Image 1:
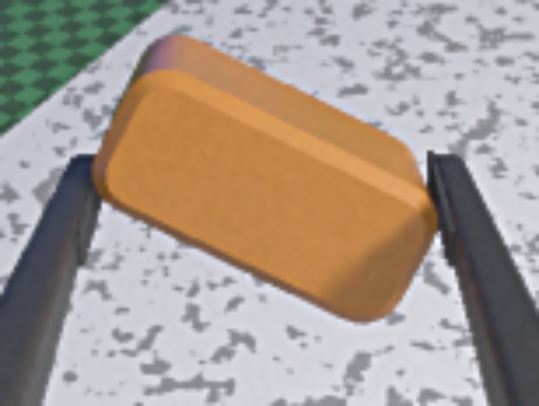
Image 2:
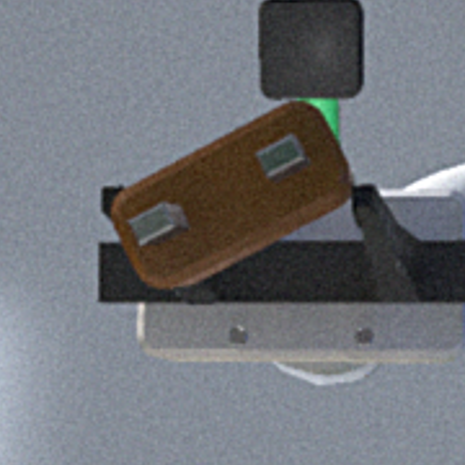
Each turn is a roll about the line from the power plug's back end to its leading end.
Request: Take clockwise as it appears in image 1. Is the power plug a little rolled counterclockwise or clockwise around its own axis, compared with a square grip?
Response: clockwise
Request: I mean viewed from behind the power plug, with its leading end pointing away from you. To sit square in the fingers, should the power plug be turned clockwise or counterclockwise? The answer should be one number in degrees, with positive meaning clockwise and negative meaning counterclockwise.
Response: -27
